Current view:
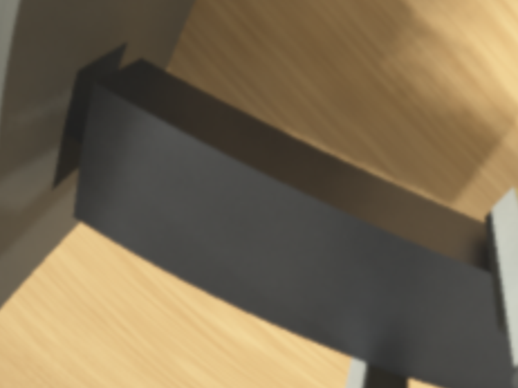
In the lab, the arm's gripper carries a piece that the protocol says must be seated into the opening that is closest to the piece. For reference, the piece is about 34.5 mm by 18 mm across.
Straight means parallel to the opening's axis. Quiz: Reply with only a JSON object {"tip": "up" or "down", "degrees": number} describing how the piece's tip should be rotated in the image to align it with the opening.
{"tip": "up", "degrees": 5}

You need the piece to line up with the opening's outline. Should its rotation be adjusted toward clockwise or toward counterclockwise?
It should be adjusted toward counterclockwise.

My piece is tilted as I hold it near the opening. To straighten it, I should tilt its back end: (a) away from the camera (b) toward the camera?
a

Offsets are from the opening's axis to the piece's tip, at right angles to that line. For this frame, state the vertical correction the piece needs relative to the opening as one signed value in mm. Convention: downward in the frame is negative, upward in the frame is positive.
+1.3 mm

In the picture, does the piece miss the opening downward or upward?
It misses downward in the picture.
